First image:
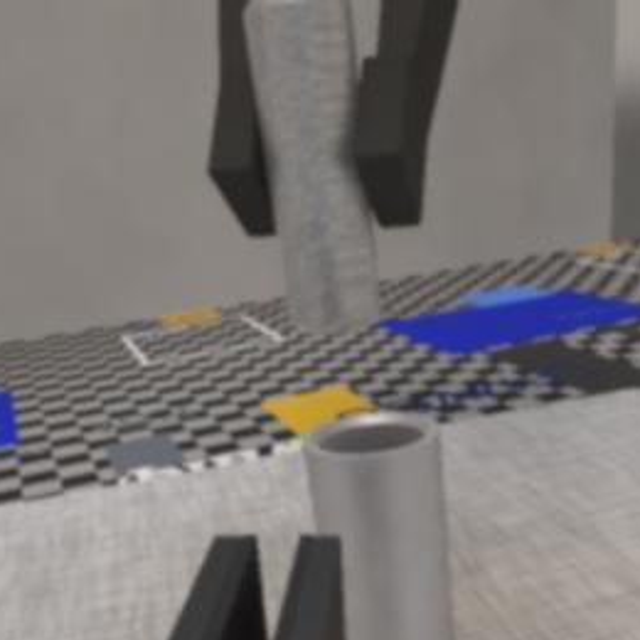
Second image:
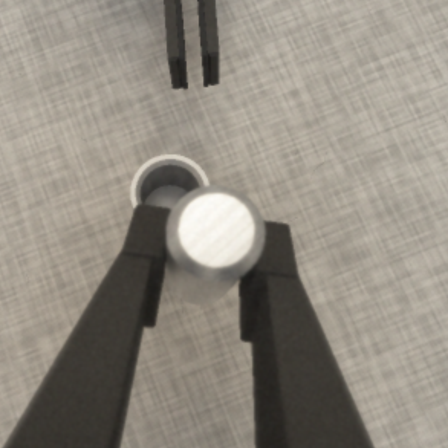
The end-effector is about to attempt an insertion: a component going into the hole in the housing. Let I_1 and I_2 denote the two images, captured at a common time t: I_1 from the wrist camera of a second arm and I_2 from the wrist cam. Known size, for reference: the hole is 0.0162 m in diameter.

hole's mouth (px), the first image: (370, 432)
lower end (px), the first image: (337, 326)
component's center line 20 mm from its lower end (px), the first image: (321, 198)
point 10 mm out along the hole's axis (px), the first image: (363, 367)
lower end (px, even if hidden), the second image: (199, 272)
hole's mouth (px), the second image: (170, 192)
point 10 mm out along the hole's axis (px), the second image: (170, 180)
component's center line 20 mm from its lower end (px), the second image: (205, 258)
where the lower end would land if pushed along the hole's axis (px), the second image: (197, 279)
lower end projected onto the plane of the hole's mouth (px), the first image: (345, 392)
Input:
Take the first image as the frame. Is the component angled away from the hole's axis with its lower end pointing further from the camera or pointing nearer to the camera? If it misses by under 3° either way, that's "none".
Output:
none
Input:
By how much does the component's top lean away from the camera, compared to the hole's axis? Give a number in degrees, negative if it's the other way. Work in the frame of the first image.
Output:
0
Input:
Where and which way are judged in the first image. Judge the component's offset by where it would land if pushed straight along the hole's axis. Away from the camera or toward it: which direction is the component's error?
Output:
Away from the camera.
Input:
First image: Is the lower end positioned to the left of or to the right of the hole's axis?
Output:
left
